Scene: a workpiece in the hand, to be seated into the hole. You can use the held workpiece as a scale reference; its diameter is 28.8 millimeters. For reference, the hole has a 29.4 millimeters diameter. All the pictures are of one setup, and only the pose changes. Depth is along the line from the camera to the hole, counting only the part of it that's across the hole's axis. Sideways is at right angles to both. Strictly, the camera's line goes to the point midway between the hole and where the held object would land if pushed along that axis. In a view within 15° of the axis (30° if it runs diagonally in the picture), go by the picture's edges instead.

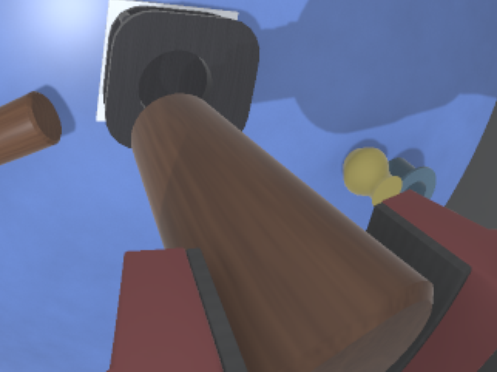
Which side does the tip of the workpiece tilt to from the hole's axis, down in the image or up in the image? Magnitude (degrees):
4 degrees down

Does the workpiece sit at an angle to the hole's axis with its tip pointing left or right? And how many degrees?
1 degree left

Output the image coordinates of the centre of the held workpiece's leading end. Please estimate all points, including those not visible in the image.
x=174, y=134

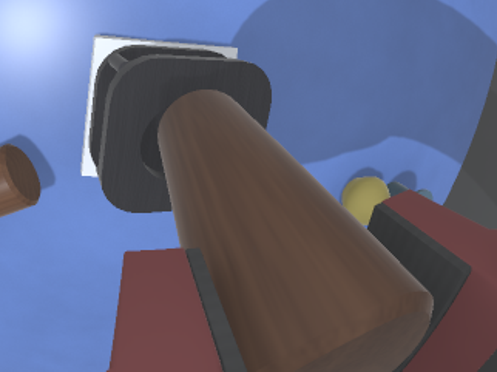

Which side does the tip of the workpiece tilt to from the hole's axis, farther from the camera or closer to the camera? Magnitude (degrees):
10 degrees farther

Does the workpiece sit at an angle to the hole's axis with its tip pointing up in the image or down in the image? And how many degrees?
9 degrees up

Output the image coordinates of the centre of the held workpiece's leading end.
x=201, y=130
